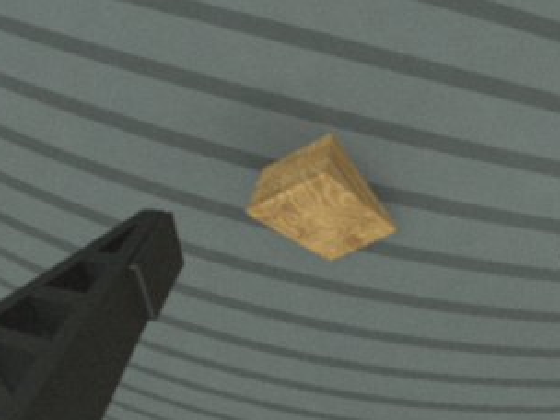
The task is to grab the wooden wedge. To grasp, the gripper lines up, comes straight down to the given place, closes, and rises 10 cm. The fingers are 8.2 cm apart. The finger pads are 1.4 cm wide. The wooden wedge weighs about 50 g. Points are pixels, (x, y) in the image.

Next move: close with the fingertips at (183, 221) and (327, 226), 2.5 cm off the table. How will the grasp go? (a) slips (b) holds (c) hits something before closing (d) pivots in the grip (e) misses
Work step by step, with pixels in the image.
Way in: a finger hits the wooden wedge at (327, 218).
Answer: c
